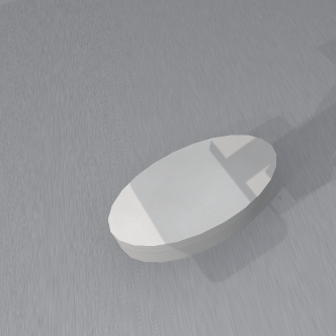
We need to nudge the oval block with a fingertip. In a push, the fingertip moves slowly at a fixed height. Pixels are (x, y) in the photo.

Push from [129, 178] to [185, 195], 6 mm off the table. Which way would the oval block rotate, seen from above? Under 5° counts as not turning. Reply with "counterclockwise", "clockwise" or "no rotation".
no rotation
